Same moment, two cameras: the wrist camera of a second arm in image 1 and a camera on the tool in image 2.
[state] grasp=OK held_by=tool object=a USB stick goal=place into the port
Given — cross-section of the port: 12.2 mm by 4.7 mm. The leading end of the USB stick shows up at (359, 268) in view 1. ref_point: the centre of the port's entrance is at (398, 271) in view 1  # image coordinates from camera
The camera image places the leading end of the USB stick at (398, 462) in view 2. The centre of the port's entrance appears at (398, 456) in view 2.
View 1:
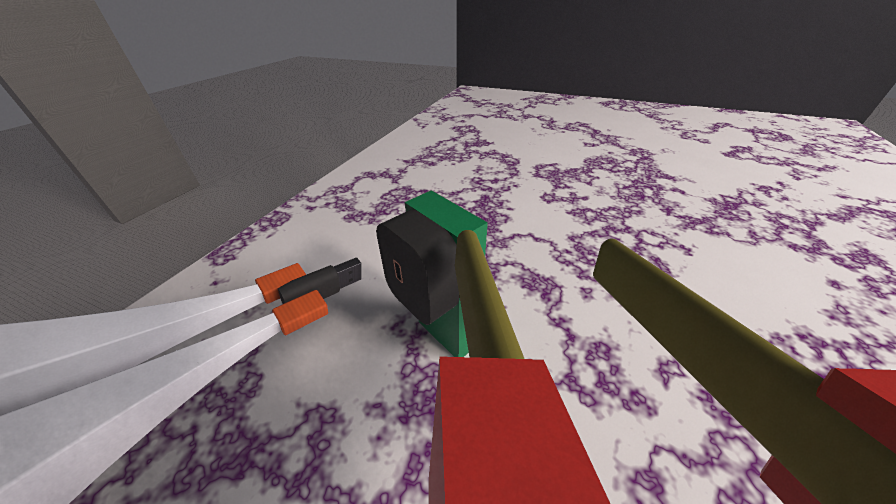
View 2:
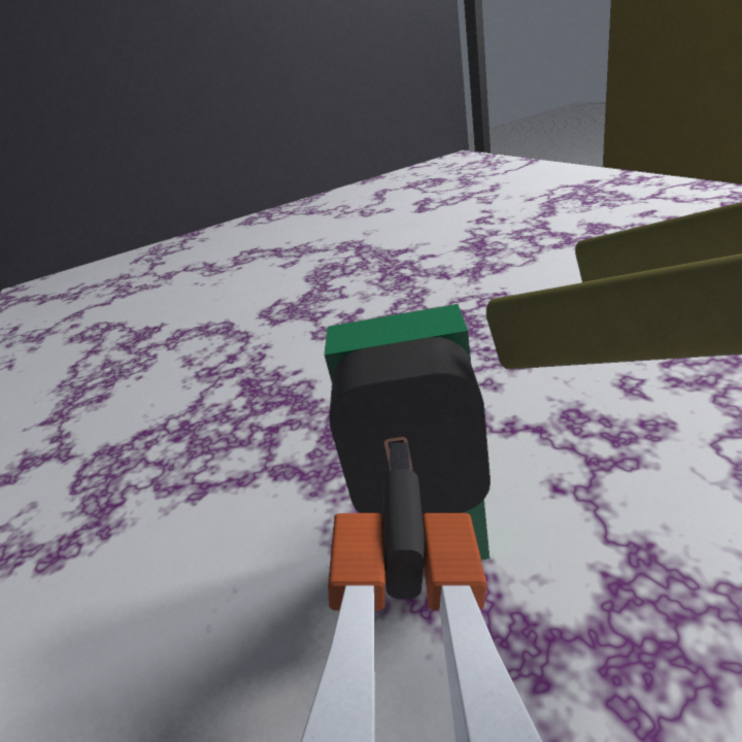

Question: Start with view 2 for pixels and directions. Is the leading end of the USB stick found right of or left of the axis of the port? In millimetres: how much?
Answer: Left, 0.2 mm
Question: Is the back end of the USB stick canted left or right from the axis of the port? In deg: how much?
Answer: Left, 1.3°
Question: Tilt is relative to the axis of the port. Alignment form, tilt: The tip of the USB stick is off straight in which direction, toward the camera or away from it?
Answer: The tip is off straight by 5.6° away from the camera.
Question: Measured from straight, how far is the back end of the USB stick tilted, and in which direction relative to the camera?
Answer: 5.6°, toward the camera
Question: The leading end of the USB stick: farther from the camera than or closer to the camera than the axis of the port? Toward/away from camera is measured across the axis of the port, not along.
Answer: Closer
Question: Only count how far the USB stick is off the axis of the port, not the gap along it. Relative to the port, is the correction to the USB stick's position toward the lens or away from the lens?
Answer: Away from the lens
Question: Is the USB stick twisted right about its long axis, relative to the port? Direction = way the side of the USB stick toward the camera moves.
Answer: Yes
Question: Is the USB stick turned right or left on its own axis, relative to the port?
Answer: Right
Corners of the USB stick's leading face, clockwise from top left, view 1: (356, 256), (361, 262), (361, 279), (357, 273)
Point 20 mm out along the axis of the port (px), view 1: (366, 289)
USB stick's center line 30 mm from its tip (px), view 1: (295, 295)
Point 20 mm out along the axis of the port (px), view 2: (403, 506)
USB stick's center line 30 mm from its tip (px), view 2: (403, 553)
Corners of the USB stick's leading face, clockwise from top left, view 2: (389, 442), (408, 442), (406, 481), (389, 481)
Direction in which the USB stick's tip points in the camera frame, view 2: [0.01, -0.45, 0.89]
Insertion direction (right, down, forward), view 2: [-0.02, -0.53, 0.85]
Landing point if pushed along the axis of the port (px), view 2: (394, 412)
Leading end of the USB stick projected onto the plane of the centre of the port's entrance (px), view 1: (395, 249)
